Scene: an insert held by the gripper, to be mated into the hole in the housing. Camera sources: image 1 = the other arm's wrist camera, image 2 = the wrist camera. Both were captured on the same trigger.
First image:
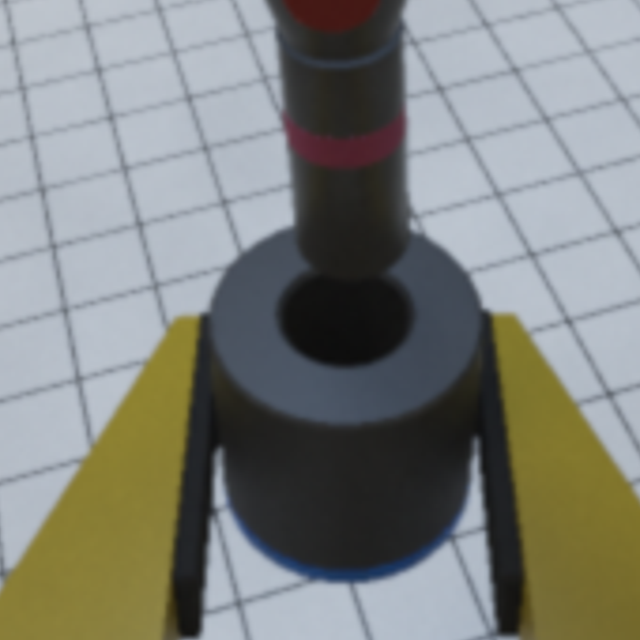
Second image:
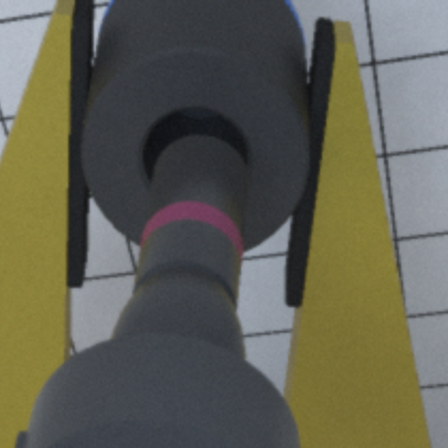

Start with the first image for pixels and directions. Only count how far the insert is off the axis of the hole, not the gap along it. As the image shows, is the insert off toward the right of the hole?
Yes

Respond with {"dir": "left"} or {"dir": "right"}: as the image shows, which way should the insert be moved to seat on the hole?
{"dir": "left"}

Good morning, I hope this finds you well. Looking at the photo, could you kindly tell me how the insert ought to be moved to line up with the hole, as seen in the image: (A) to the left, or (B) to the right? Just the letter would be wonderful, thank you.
A

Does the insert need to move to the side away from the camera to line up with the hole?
No

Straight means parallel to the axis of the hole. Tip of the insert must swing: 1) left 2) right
1

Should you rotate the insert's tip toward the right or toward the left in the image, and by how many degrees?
Toward the left, 2°
